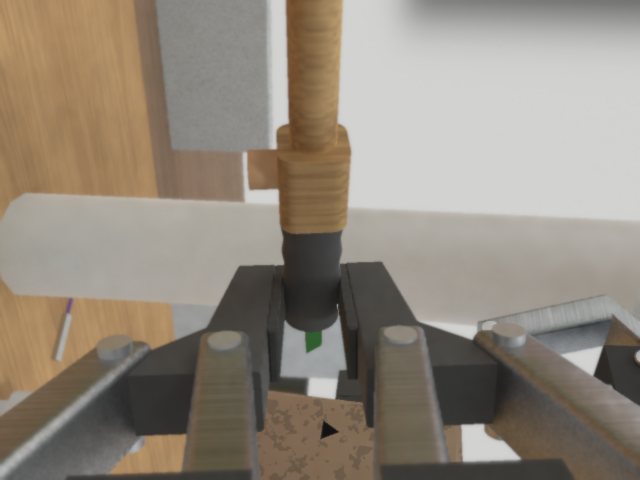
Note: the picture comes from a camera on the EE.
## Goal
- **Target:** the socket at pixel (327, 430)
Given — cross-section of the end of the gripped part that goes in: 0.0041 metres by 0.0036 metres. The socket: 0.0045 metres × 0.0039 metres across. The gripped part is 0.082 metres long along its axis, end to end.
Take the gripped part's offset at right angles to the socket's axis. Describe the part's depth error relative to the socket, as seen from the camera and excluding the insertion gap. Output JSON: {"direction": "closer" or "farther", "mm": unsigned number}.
{"direction": "farther", "mm": 9.8}

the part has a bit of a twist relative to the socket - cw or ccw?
ccw

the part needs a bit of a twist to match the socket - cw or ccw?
cw

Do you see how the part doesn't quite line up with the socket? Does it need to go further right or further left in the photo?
It needs to go further right.

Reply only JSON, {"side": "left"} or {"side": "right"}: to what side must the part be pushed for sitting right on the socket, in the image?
{"side": "right"}

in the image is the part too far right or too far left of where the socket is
too far left
